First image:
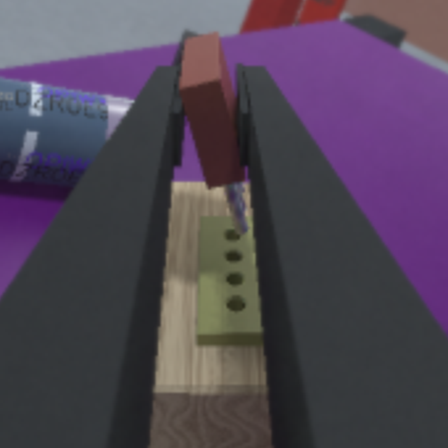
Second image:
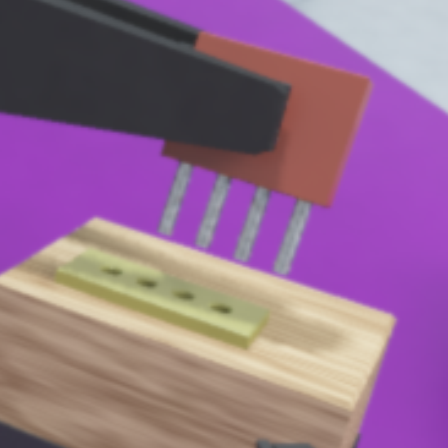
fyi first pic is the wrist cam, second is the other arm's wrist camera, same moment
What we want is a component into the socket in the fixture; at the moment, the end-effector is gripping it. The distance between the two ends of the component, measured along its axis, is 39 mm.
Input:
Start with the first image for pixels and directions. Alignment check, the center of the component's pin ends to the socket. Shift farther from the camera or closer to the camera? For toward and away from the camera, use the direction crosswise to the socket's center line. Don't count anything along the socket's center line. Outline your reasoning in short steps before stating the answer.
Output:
The first image: leading end at (239,200), socket at (234,266)
The second image: leading end at (220,252), socket at (164,288)
Let g be the gap along the axis, d the offset away from the first image's camera, and s the offset to the right in the first image
s ≈ 1.0 mm
In the first image it looks 15.0 mm out along the axis: 0.79 g + 0.61 d = 15.0
In the second image it looks 8.9 mm across the axis (right is positive): 0.96 d - 0.3 s = 8.9
Solving: g = 11.6 mm, d = 9.6 mm
Final answer: closer
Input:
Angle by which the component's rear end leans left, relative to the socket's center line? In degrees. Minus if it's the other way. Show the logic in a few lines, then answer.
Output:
Leading end at (239,200)
30 mm back along its center line: (209,91)
If it were straight, that would be at (242,88)
The difference has a component of 32.6 px left
At about 4.17 px/mm, that's 32.6 / 4.17 = 7.8 mm
Its rear end leans asin(7.8 / 30) = 15° that way, so its leading end points right
Final answer: 15
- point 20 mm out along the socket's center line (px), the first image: (235,191)
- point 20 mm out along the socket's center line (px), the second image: (187,196)
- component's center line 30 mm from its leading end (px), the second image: (271,103)
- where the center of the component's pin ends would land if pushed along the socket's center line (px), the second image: (206,306)
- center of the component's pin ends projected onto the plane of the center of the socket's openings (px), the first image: (238,241)
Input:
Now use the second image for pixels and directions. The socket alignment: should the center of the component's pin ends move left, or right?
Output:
left
